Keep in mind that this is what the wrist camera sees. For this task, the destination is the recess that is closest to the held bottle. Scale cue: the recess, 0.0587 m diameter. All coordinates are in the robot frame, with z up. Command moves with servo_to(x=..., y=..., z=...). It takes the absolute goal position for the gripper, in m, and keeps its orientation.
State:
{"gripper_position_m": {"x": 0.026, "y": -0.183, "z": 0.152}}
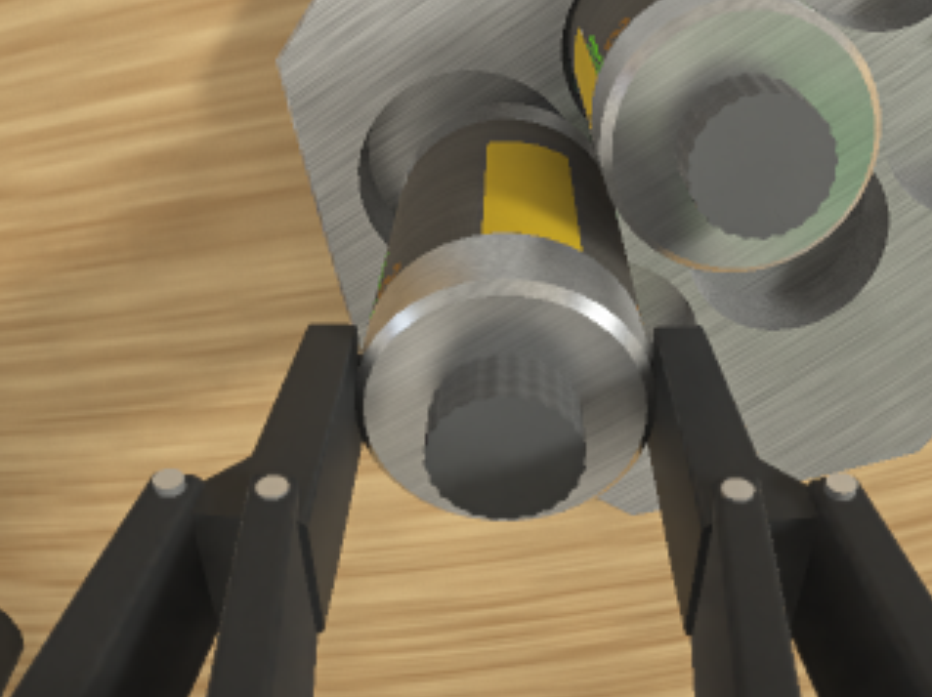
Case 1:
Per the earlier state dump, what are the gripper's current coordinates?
{"x": 0.026, "y": -0.183, "z": 0.152}
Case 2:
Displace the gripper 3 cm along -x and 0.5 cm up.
servo_to(x=-0.004, y=-0.183, z=0.157)
